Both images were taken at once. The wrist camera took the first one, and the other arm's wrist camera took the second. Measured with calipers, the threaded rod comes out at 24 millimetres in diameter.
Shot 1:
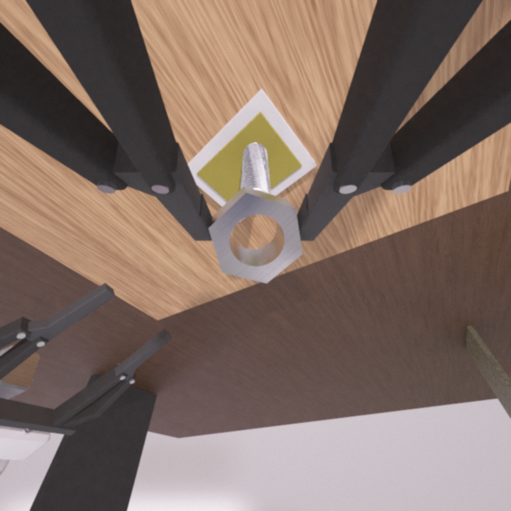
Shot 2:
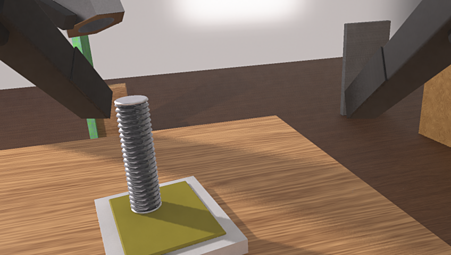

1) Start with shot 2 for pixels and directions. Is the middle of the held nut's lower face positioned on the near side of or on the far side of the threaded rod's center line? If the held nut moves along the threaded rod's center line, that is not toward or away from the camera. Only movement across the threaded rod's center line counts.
Far side
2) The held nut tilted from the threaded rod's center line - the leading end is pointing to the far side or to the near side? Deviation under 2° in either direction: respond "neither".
Near side
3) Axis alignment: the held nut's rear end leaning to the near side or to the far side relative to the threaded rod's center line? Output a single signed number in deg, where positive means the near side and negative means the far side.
-16.2
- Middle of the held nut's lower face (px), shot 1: [253, 227]
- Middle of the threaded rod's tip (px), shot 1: [255, 202]
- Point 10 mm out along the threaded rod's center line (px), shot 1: [255, 210]
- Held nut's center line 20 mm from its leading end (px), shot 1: [257, 241]
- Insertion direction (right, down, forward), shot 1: [0.00, -0.69, 0.73]
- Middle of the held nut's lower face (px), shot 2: [96, 25]
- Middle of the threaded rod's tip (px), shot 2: [131, 99]
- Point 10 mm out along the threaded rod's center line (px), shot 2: [129, 85]
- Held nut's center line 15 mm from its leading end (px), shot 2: [87, 3]
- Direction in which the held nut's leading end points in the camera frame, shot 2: [0.37, 0.92, 0.12]
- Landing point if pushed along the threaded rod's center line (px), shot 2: [108, 99]
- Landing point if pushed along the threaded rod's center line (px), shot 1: [253, 180]
